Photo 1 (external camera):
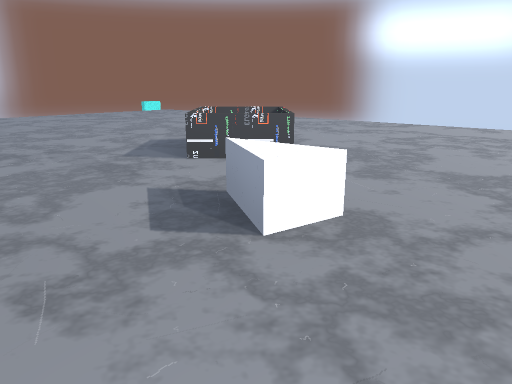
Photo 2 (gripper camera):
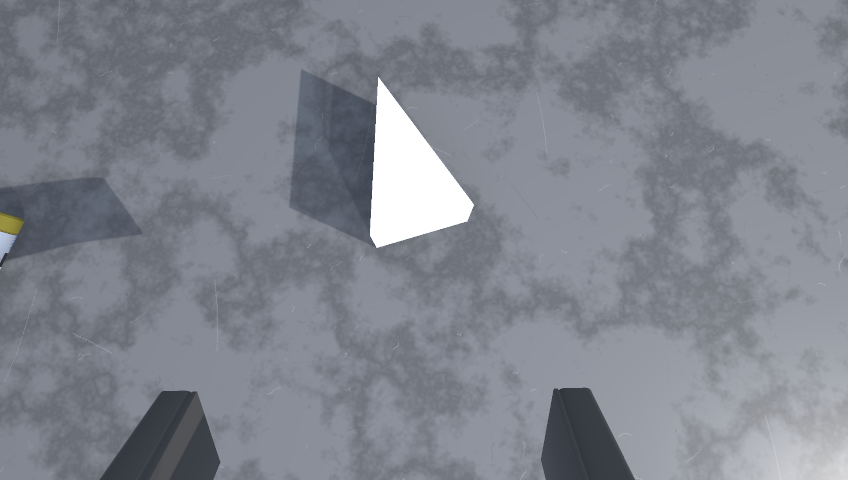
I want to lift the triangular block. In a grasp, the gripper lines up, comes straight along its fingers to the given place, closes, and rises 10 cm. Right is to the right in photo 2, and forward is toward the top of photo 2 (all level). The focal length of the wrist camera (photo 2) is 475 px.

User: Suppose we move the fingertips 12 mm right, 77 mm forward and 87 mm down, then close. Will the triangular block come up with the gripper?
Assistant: No

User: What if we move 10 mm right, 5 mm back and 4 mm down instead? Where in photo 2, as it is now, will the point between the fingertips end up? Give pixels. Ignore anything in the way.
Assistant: (424, 445)

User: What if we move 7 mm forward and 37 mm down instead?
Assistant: (389, 378)
